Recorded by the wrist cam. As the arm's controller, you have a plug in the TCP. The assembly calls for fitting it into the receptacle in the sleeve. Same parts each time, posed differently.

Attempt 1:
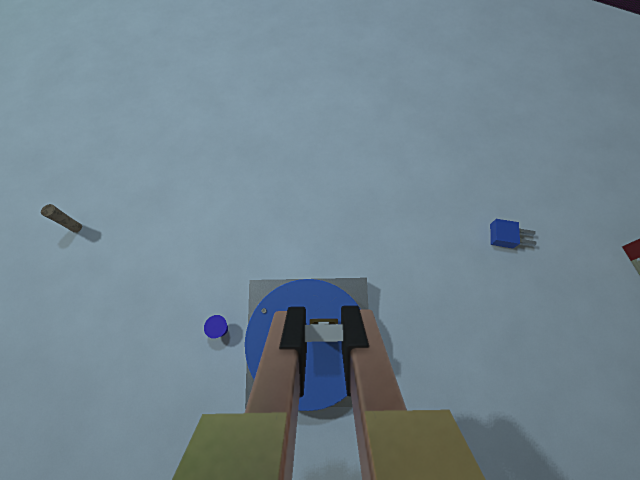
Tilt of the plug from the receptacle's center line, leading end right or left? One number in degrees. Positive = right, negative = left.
0

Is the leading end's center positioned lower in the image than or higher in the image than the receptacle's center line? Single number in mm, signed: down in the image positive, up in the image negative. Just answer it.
0

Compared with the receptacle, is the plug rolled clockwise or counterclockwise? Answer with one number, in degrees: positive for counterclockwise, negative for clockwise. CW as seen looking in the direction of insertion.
0

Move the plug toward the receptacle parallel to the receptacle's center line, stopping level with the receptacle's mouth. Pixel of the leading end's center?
(323, 327)

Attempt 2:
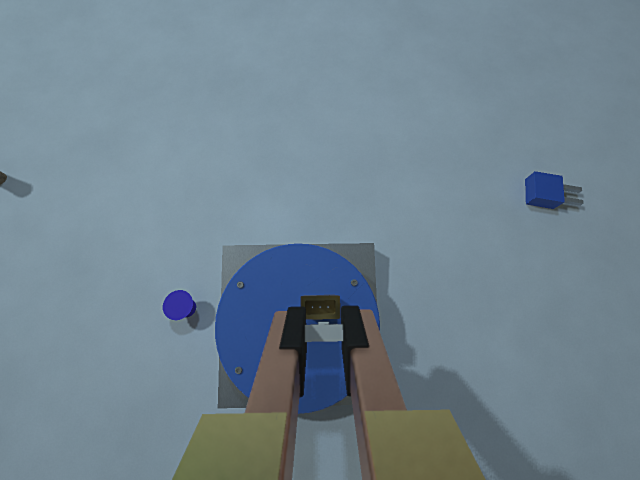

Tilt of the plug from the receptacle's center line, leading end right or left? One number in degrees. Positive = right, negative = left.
2

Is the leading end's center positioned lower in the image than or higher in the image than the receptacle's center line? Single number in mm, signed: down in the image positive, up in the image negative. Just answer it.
12

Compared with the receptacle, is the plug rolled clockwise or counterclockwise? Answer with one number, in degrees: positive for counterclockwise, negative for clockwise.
0

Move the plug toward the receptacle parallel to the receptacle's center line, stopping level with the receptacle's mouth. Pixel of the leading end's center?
(323, 331)

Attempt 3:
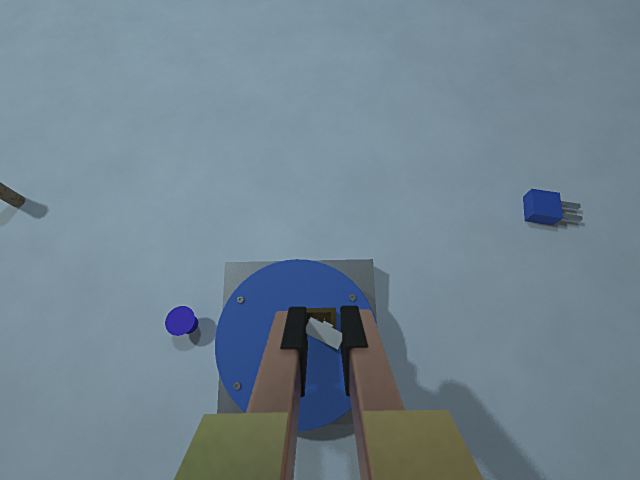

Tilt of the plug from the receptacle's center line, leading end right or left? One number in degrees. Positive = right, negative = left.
0

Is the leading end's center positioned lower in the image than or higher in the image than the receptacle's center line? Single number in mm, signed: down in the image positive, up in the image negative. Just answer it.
6

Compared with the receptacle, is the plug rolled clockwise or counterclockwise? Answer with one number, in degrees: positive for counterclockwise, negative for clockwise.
-27

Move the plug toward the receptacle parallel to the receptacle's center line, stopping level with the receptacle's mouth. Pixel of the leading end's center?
(324, 330)

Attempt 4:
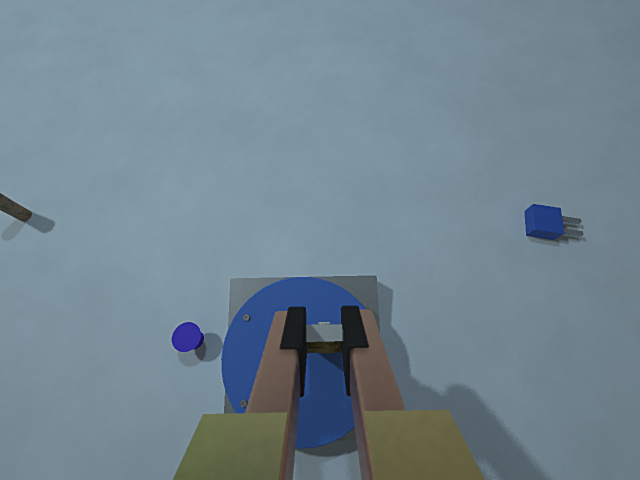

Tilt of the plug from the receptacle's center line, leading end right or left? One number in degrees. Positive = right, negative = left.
-5

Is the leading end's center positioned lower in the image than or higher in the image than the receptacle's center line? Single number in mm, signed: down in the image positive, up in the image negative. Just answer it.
-6

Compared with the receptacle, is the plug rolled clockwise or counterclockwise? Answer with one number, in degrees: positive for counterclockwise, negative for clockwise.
0

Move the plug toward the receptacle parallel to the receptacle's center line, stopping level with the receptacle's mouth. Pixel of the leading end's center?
(321, 330)

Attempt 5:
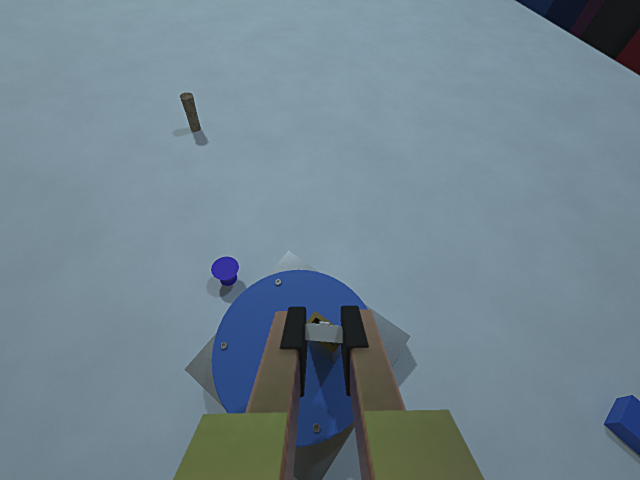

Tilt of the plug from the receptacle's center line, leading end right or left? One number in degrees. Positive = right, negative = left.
-1

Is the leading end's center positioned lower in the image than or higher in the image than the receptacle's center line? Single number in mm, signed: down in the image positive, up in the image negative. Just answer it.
0

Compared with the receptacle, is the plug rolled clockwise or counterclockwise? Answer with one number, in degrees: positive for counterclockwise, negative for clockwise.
32

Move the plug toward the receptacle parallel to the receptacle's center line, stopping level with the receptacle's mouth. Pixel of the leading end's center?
(323, 331)

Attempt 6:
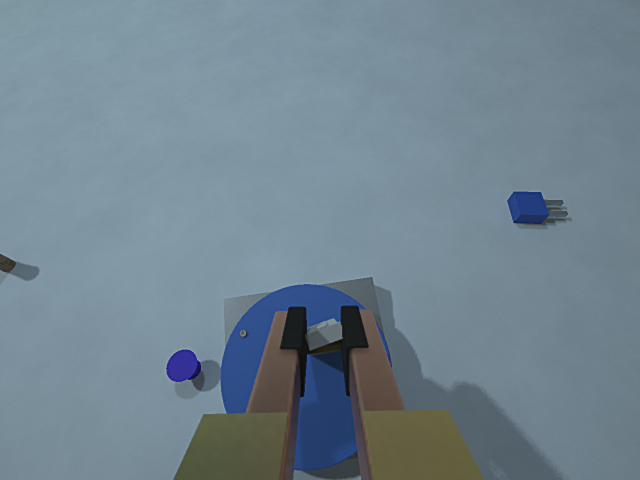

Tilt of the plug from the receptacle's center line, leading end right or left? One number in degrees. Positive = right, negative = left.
-5

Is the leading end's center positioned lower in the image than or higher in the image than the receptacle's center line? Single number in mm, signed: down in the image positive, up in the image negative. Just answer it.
-5

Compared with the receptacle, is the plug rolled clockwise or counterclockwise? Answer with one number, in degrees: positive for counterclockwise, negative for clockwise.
11

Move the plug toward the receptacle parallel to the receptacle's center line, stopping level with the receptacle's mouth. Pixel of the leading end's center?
(322, 329)

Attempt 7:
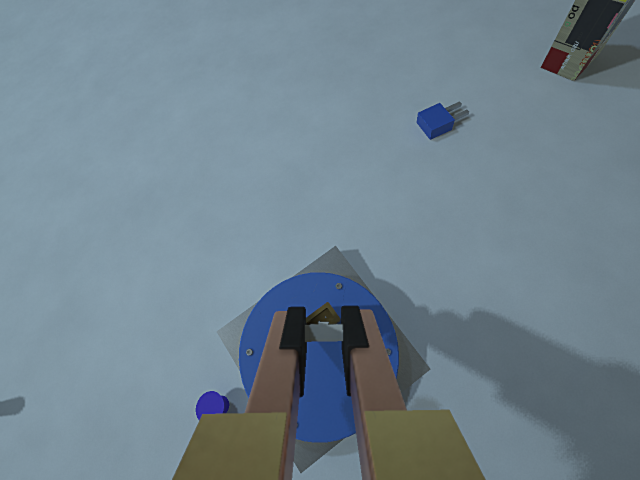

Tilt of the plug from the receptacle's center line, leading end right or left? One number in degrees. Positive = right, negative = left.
-3

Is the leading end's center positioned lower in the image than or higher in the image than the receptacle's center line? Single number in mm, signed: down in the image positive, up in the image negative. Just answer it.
5

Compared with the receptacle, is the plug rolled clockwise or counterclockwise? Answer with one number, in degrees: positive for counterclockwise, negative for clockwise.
-35

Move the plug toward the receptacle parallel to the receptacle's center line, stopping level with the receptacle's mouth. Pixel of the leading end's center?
(324, 330)
